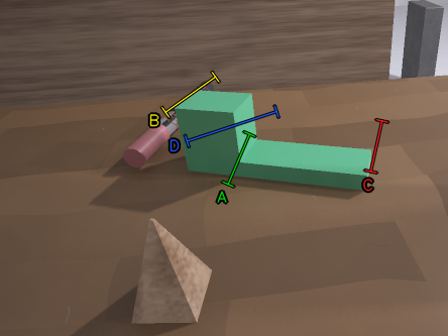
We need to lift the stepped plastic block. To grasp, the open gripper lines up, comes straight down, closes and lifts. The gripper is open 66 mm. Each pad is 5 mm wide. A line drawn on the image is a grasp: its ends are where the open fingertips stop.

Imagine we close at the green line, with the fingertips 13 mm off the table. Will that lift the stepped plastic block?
Yes
